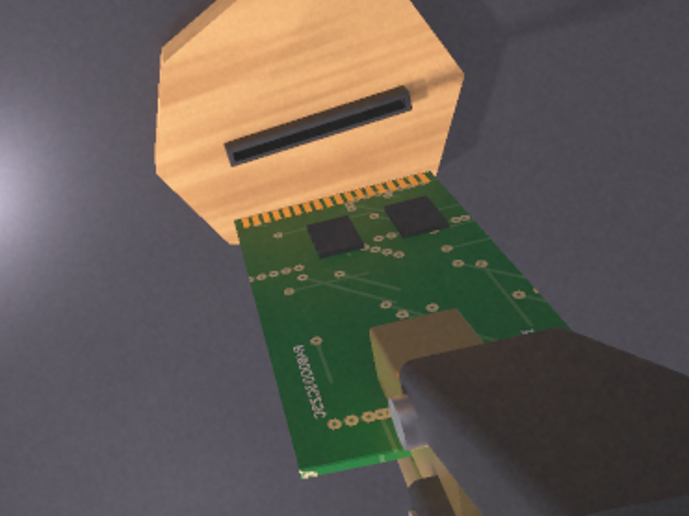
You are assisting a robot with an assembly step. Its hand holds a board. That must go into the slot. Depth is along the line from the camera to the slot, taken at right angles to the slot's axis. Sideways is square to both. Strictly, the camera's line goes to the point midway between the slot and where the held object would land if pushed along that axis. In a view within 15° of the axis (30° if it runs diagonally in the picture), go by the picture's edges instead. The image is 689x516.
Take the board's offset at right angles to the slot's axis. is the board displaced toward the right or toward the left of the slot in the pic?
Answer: toward the left

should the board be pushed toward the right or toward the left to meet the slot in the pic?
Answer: toward the right

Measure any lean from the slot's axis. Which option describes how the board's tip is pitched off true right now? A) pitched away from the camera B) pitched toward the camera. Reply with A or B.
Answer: A

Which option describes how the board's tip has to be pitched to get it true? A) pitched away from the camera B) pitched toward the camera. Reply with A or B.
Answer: B

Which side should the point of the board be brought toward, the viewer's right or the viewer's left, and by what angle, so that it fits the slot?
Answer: The viewer's right, 2°

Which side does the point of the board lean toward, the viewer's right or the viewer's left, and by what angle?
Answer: The viewer's left, 2°

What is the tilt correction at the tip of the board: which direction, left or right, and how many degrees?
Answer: Right, 2°

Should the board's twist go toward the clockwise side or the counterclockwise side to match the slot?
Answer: counterclockwise

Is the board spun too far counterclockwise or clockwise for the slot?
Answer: Clockwise

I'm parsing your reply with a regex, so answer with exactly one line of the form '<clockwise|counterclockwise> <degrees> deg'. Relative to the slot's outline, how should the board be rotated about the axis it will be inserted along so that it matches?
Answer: counterclockwise 4 deg
